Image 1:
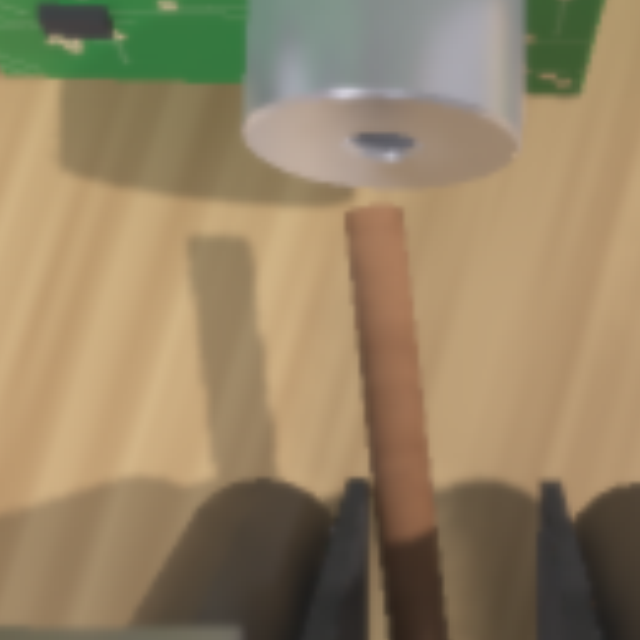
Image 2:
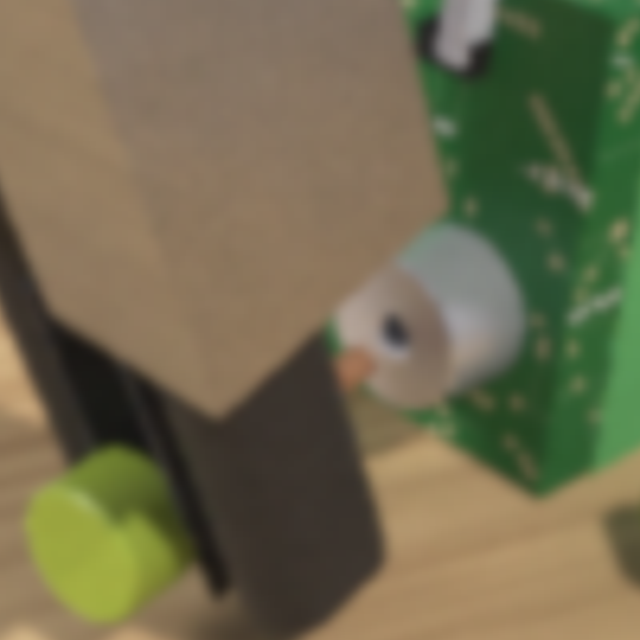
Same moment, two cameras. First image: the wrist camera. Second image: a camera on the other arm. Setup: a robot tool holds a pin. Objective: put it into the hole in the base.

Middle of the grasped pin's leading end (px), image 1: [373, 213]
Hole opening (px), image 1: [382, 146]
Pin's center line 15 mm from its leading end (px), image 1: [396, 429]
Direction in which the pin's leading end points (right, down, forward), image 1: [-0.11, -0.99, 0.12]
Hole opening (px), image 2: [391, 334]
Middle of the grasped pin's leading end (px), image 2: [362, 360]
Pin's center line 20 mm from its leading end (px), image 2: [249, 438]
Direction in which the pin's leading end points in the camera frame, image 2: [0.66, -0.38, 0.65]
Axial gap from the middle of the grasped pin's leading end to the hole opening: 4 mm
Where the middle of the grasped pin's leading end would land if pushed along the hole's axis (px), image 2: [386, 349]
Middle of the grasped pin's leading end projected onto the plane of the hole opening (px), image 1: [375, 157]
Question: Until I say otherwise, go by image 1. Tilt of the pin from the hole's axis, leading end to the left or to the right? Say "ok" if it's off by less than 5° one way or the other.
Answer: Left
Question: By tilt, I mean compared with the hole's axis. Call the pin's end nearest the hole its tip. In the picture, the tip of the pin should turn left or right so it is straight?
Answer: right
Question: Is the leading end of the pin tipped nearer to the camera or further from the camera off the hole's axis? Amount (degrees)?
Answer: 3° nearer
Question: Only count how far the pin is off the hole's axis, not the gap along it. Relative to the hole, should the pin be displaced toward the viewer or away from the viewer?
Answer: Toward the viewer
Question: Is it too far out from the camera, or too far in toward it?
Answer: Too far out from the camera, 2 mm.
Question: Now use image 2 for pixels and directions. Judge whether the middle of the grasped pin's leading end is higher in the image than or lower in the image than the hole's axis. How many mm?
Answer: 1 mm lower
